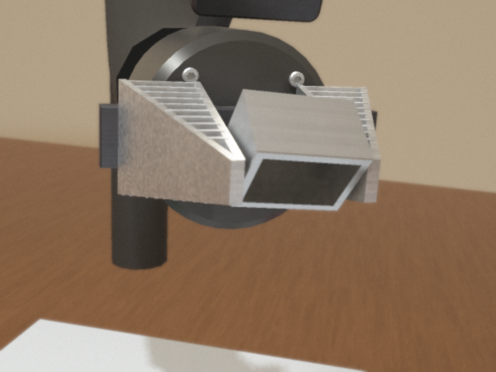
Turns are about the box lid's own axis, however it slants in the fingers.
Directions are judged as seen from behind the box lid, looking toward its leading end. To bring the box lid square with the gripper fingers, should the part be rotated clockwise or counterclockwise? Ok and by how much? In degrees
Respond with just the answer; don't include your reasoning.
clockwise, 5 degrees

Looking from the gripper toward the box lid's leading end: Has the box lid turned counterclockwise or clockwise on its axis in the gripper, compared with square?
counterclockwise

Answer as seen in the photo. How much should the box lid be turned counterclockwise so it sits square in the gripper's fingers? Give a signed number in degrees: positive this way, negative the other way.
5

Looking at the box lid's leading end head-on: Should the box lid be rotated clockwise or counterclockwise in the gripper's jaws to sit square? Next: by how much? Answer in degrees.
counterclockwise, 5 degrees
